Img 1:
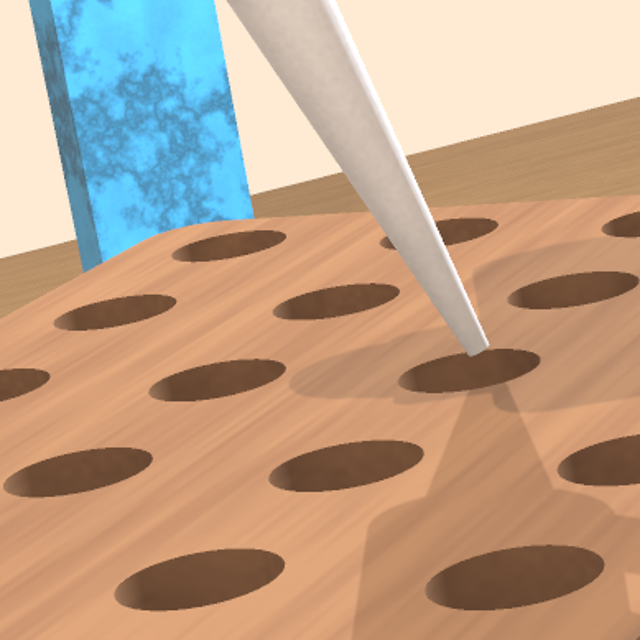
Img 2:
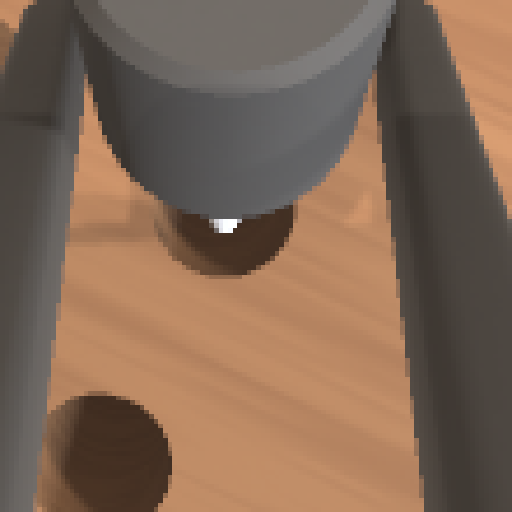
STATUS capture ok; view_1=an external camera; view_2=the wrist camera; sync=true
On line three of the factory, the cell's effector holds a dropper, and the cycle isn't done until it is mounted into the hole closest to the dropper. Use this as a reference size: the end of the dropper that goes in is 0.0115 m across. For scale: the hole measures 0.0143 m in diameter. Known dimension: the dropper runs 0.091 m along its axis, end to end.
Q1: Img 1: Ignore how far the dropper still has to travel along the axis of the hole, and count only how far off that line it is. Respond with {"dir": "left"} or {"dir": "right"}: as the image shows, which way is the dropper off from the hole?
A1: {"dir": "right"}
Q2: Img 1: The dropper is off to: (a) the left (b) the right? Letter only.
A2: b
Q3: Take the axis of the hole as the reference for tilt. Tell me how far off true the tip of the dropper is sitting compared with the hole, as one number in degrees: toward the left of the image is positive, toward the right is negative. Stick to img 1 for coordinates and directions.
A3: -19°
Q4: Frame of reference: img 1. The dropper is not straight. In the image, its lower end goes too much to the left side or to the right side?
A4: right
